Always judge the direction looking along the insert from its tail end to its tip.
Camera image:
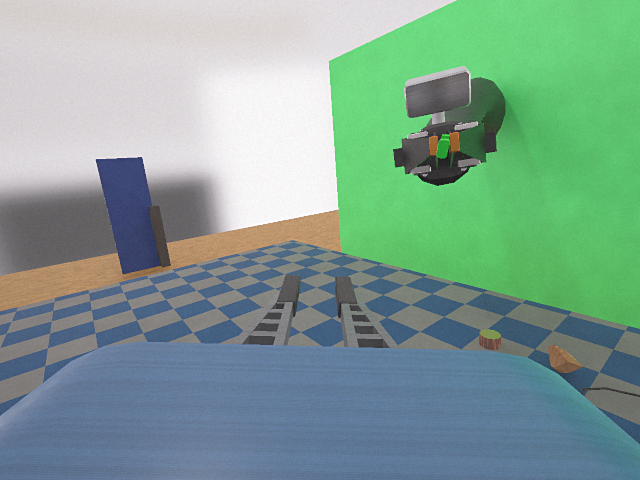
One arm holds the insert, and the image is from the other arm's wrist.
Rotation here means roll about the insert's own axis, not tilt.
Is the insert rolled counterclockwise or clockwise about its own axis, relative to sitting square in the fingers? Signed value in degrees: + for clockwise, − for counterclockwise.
-16
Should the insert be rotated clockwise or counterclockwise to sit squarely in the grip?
clockwise
